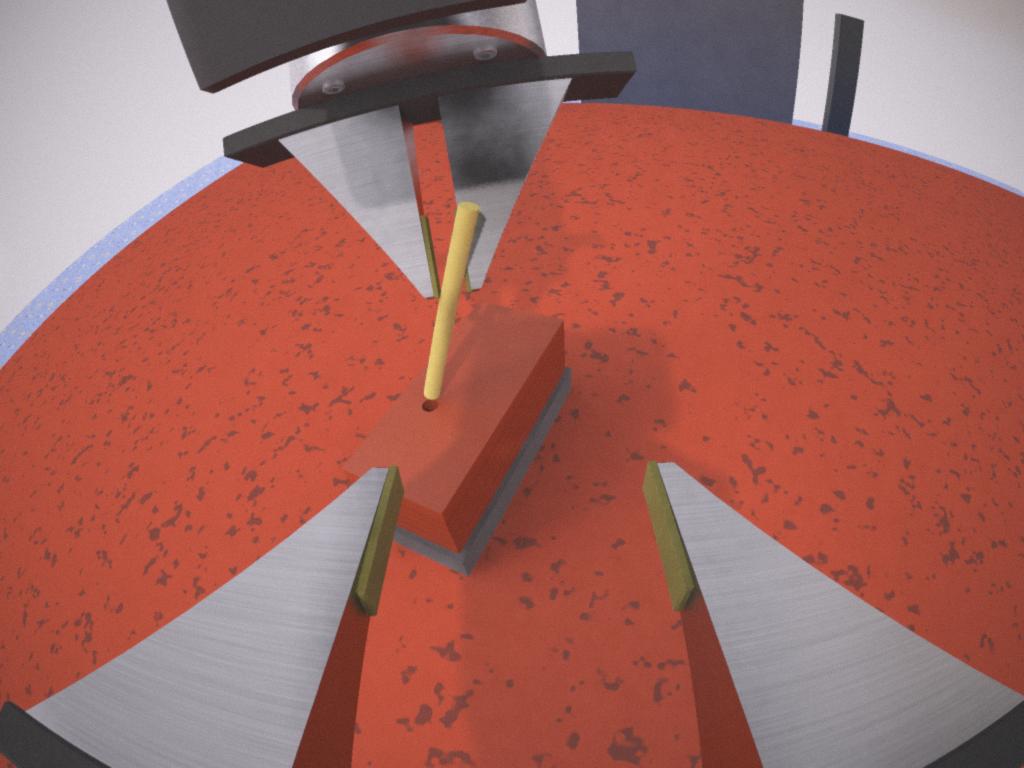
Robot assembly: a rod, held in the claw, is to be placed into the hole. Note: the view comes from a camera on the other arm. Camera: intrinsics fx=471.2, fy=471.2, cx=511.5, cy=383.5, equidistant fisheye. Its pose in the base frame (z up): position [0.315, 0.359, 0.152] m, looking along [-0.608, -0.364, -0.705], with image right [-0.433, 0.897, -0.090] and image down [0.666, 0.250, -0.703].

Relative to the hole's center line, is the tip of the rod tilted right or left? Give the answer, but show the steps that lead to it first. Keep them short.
Tip at (431, 393)
50 mm back along its center line: (460, 243)
If it were straight, that would be at (389, 244)
The difference has a component of 68.8 px right
At about 4.31 px/mm, that's 68.8 / 4.31 = 16.0 mm
Its back end leans asin(16.0 / 50) = 19° that way, so its tip points left
=> Left

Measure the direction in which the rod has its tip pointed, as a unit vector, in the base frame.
[0.17, -0.28, -0.94]

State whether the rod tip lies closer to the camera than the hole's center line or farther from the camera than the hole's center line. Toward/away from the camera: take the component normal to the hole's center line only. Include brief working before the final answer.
Tip at (431, 393), hole at (430, 405)
Gap along the axis ≈ 2.0 mm
Pushed straight in, it lands at (433, 398)
Its miss has a component of 5.7 px farther from the camera
Scale that way ≈ 2.37 px/mm
Offset = 5.7 / 2.37 = 2.4 mm
=> Farther

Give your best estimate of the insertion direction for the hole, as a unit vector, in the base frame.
[0.00, 0.00, -1.00]

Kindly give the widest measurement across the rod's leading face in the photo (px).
16 px

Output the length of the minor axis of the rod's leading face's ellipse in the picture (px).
11 px

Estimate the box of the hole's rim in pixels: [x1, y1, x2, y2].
[421, 398, 438, 411]

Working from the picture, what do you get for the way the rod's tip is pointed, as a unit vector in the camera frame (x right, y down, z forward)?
[-0.24, 0.71, 0.66]

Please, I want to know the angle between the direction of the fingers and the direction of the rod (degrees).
35°
